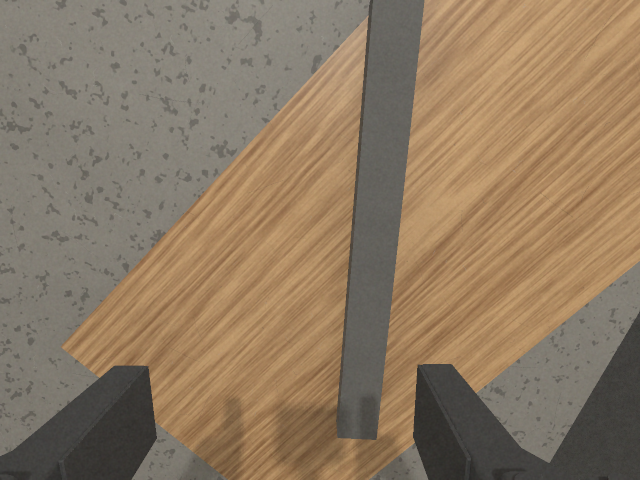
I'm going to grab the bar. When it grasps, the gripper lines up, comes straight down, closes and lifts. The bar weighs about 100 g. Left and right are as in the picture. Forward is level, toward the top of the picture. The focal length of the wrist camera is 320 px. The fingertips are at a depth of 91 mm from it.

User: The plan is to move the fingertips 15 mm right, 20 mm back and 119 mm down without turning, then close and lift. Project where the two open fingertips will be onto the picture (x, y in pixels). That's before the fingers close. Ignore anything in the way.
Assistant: [270, 303] and [383, 303]

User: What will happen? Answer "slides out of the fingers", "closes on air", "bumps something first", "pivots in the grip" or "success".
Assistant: bumps something first

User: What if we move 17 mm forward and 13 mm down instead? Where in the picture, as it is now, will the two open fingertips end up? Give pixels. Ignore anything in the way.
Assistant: [168, 325] and [406, 324]

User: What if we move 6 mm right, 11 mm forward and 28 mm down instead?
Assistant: [207, 321] and [411, 320]

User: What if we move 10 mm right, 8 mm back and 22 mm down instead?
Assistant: [215, 379] and [423, 378]
